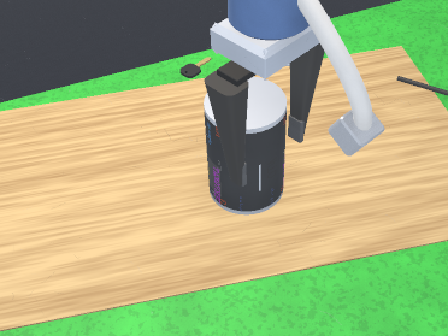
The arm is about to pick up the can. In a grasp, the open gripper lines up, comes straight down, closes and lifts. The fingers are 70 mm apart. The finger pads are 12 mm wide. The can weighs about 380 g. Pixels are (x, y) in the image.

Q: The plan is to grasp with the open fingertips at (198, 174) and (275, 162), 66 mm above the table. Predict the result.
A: A finger hits the can on the way in.
